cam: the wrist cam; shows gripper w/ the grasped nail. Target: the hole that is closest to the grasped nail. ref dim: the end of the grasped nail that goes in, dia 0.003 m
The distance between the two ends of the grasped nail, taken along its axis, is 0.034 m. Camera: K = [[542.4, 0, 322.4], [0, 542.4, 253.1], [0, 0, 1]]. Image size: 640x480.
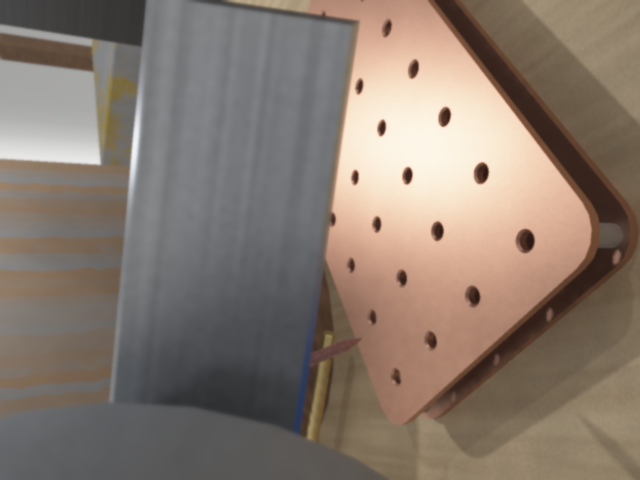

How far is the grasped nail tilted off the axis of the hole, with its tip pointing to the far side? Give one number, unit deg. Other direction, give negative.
-6
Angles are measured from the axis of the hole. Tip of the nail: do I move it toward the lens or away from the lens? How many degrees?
Away from the lens, 6°
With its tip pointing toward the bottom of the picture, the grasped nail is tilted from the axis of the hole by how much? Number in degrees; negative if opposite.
-16
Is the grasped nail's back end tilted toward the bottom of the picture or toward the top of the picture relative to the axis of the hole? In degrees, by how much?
down, 16°
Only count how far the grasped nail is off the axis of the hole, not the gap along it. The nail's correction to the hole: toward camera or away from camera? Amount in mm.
Toward camera, 5 mm.
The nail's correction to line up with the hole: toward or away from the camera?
Toward
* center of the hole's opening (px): [430, 340]
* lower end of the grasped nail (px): [361, 338]
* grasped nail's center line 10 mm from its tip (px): [327, 353]
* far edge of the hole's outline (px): [425, 341]
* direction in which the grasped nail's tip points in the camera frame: [0.87, -0.30, 0.39]
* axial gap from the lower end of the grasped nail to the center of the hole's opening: 18 mm
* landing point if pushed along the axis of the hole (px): [417, 333]
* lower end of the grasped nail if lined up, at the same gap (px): [373, 346]
